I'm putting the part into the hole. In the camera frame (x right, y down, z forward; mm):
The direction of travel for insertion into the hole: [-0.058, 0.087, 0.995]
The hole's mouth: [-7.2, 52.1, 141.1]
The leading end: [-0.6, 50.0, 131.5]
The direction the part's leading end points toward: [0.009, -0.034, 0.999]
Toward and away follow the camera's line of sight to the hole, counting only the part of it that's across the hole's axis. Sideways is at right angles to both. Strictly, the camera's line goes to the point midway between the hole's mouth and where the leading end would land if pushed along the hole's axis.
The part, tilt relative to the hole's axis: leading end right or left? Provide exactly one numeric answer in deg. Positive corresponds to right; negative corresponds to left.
5
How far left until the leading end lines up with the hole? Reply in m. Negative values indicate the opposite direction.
0.0061
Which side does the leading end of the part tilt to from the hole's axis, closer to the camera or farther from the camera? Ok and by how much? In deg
6° closer
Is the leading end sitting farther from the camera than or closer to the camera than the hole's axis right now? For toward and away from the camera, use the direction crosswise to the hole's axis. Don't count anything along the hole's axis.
Closer
